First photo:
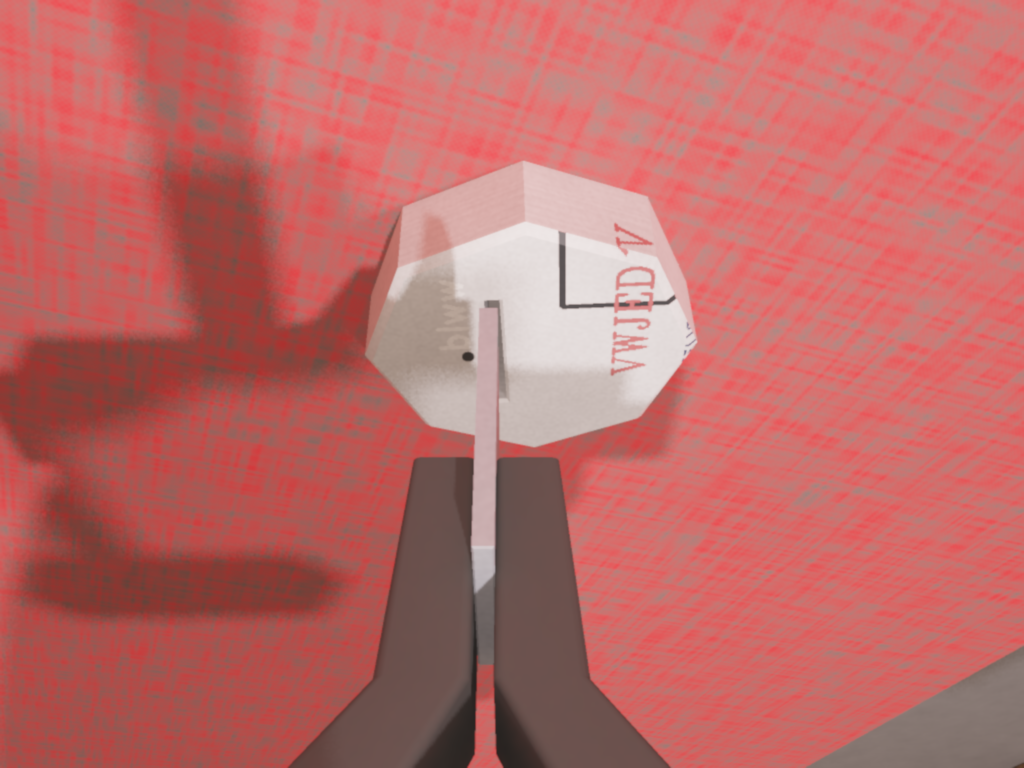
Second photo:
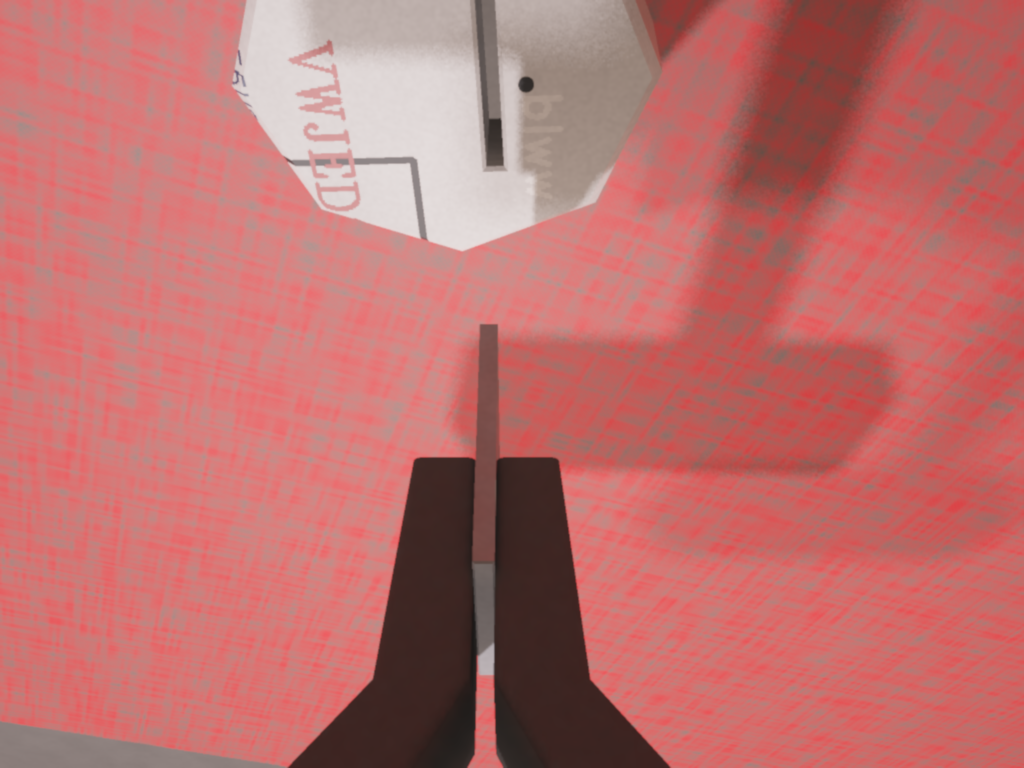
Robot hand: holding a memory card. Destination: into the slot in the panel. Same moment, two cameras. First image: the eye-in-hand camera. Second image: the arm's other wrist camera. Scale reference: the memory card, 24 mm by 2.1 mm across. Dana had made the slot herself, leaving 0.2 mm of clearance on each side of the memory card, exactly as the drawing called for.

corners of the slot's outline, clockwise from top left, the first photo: [483, 302], [499, 302], [506, 400], [492, 401]
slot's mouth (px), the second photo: [489, 84]
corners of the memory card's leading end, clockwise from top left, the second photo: [479, 323], [497, 323], [499, 450], [484, 450]
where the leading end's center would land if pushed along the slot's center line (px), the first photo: [489, 229]
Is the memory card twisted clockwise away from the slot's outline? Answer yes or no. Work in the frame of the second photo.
Yes
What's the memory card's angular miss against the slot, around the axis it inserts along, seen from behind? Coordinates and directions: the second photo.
2.4 degrees clockwise
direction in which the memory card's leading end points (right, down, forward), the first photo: [0.00, -0.75, 0.67]
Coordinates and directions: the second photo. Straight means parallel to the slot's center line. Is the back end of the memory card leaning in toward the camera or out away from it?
away
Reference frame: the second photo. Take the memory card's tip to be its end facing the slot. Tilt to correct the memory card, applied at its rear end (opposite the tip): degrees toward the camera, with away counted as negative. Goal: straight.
2.4°
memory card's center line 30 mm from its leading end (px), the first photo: [485, 594]
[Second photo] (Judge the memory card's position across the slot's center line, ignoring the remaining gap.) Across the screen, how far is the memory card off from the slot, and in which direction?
2.1 mm to the right
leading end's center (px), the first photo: [490, 377]
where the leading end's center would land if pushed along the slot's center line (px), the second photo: [496, 255]
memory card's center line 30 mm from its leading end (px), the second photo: [486, 606]
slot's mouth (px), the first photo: [495, 354]
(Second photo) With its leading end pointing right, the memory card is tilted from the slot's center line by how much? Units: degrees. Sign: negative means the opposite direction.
-1.1
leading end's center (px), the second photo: [490, 391]
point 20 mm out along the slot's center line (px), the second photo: [484, 175]
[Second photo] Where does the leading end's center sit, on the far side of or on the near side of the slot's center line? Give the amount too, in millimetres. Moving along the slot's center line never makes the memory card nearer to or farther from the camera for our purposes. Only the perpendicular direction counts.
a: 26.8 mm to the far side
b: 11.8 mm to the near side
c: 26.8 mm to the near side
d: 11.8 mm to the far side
a
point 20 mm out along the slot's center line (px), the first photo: [496, 455]
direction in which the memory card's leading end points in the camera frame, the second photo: [0.00, -0.75, 0.67]
